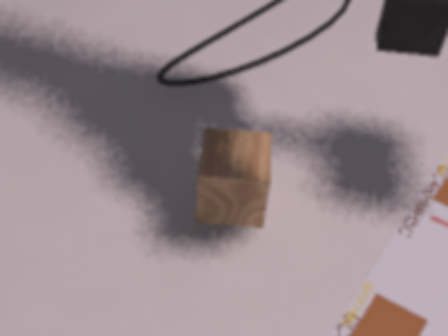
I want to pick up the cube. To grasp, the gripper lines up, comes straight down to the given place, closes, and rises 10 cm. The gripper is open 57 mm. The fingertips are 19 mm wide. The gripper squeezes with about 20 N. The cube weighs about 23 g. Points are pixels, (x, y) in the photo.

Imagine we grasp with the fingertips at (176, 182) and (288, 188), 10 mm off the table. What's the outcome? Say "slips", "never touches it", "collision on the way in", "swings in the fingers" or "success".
success
